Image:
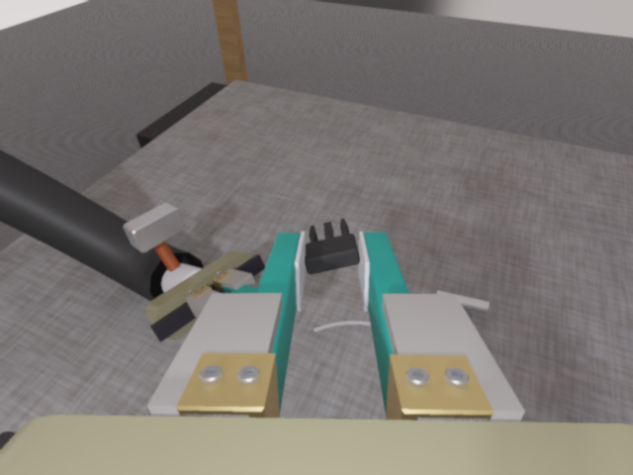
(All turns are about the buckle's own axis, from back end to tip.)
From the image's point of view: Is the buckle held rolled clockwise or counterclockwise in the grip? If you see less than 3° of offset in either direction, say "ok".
counterclockwise
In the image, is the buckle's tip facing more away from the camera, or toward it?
away
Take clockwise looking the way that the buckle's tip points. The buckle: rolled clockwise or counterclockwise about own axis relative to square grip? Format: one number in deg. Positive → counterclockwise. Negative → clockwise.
12
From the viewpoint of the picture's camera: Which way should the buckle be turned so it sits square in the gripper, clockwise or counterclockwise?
clockwise
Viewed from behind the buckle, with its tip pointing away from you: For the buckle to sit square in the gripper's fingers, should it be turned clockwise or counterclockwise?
clockwise
